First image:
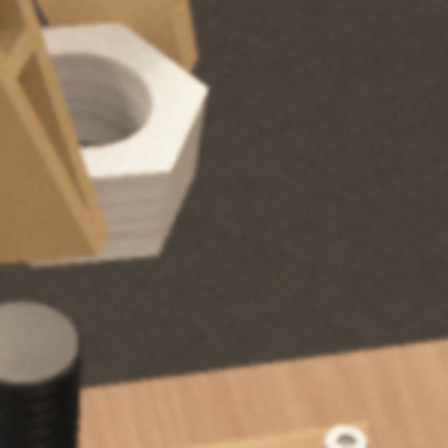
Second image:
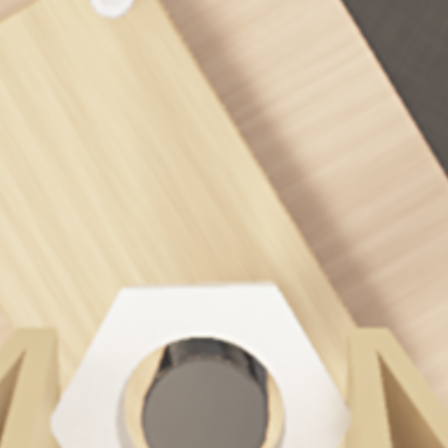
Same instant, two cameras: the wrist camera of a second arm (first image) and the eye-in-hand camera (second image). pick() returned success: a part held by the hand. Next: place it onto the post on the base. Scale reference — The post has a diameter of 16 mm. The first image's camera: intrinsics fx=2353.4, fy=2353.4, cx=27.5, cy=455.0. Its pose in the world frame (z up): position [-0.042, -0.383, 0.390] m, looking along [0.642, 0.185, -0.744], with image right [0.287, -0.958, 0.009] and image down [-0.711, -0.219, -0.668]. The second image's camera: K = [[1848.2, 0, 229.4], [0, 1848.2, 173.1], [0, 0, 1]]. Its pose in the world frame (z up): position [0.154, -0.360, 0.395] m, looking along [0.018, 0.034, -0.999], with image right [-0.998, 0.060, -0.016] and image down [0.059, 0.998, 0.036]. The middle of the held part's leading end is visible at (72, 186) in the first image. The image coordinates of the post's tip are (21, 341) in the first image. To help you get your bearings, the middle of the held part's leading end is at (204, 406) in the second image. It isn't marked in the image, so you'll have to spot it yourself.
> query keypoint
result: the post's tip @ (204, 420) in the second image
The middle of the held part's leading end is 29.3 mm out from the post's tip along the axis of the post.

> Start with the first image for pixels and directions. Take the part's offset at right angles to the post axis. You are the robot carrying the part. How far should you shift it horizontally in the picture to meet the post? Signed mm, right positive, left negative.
-5.9 mm
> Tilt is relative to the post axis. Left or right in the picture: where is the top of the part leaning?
Right
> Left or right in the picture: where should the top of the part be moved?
Left
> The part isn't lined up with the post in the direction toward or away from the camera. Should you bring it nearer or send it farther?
Farther
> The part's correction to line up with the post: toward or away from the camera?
Away
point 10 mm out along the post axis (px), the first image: (22, 285)
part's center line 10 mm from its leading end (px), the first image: (79, 123)
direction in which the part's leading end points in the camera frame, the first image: [-0.06, 0.65, 0.76]
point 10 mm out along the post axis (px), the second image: (201, 435)
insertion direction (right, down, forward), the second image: [0.02, -0.04, 1.00]
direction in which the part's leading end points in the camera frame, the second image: [0.01, 0.02, 1.00]
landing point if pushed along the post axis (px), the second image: (211, 366)
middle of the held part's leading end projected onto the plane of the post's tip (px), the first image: (67, 359)
